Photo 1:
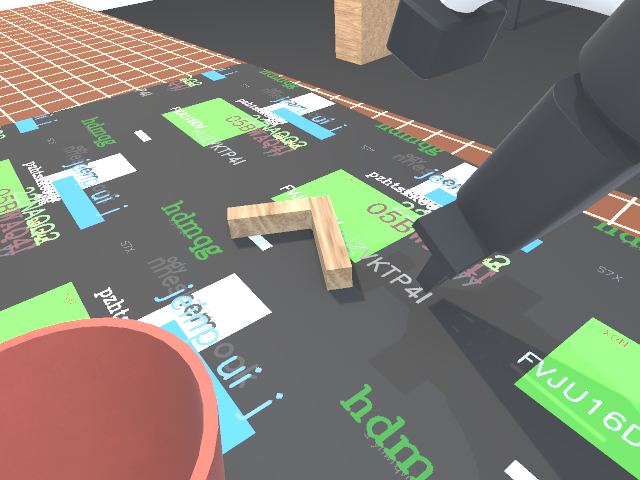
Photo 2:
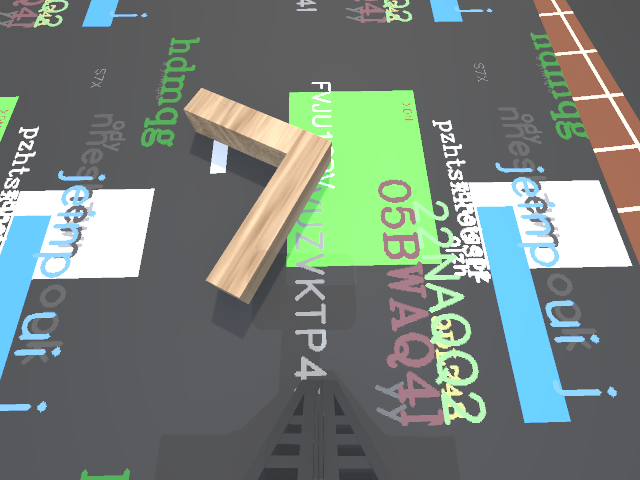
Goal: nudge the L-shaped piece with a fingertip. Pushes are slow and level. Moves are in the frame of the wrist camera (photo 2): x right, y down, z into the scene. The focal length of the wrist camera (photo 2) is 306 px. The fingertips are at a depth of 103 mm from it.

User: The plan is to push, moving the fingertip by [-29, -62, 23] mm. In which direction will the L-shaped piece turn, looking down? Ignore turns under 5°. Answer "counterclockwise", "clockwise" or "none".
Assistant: clockwise

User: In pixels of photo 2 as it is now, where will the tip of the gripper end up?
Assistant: [247, 213]

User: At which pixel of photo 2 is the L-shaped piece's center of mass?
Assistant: [263, 176]
